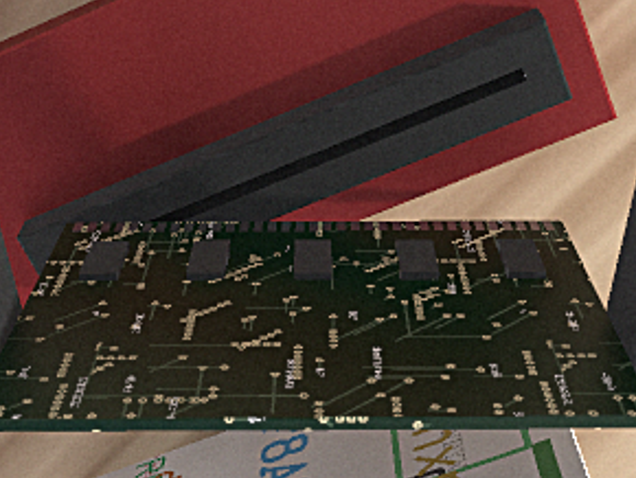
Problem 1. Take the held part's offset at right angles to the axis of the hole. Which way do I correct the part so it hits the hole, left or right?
left
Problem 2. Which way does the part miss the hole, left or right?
right
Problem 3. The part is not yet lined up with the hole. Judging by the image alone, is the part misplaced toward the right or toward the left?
Toward the right
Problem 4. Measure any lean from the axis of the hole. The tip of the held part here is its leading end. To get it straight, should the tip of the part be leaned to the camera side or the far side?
Lean it 2° to the camera side.
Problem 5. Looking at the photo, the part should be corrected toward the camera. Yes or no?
Yes
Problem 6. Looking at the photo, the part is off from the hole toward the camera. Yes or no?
No
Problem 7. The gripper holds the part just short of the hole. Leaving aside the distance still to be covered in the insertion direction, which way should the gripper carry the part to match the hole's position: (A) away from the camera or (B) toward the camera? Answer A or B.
B
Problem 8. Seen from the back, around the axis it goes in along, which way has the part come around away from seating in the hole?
Clockwise
